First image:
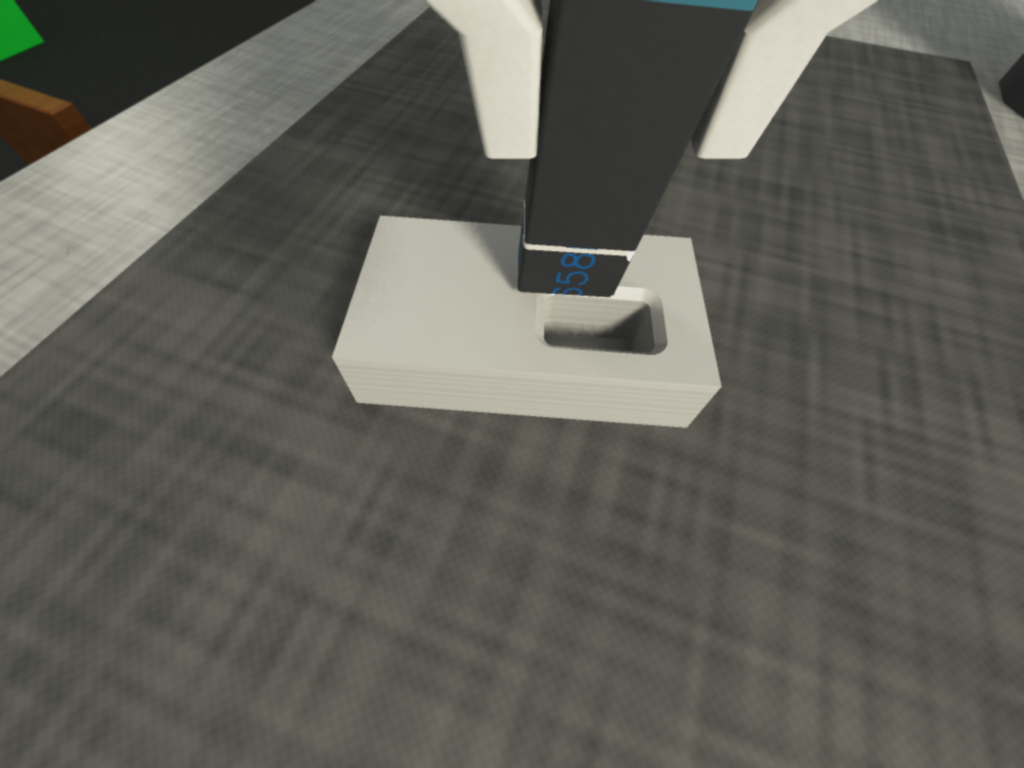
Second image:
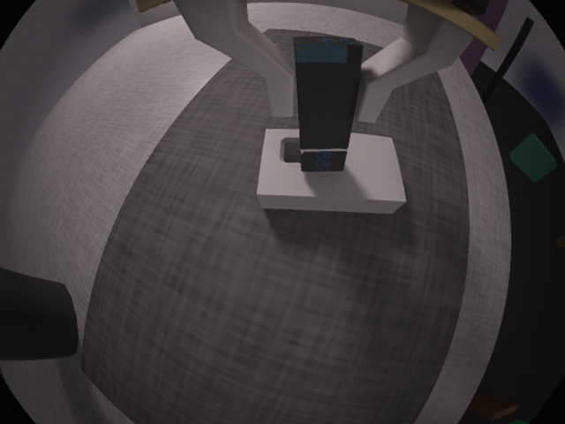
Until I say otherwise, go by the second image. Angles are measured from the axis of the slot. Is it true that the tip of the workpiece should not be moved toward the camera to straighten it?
Yes
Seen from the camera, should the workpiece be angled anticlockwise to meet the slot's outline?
No
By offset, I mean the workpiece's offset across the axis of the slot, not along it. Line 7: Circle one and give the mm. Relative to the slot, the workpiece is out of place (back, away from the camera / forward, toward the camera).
Forward, toward the camera, 8.5 mm
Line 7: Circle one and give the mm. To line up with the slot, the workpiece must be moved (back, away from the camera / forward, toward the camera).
Back, away from the camera, 8.5 mm
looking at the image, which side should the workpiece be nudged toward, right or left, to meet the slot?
left
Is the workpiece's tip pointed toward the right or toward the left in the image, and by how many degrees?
Toward the right, 4°
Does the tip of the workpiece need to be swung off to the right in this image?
No.
